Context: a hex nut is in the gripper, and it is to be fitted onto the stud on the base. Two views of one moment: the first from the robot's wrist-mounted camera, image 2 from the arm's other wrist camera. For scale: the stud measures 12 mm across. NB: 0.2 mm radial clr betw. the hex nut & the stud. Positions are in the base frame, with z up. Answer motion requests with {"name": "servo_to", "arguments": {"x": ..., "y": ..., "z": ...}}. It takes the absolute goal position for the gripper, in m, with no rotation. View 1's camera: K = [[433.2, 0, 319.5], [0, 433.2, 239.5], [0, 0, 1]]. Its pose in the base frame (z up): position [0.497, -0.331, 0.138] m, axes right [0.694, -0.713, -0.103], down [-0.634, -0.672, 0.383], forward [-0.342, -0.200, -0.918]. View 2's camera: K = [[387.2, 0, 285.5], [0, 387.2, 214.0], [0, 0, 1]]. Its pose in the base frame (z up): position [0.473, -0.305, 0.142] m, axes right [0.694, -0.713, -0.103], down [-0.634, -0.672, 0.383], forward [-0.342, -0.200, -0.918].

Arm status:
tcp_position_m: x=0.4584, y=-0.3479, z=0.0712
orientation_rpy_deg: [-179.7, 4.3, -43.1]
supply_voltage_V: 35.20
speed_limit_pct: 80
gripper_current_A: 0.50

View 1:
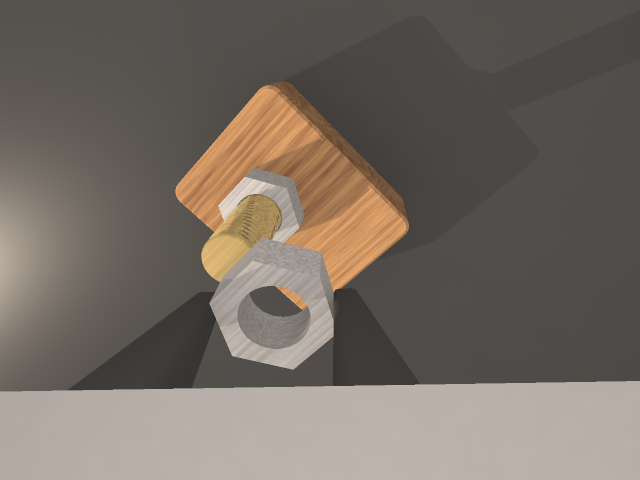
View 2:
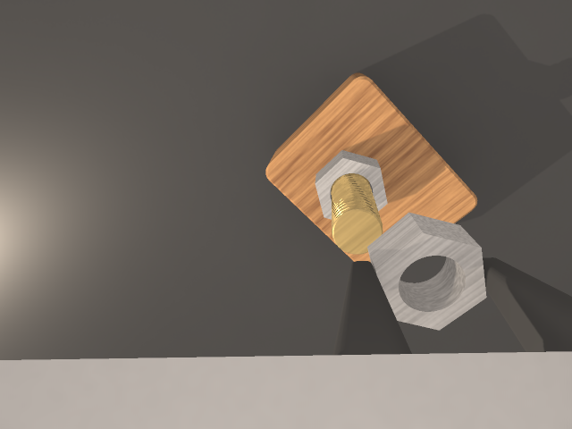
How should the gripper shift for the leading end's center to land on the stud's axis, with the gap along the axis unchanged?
{"name": "servo_to", "arguments": {"x": 0.4514, "y": -0.3376, "z": 0.0712}}
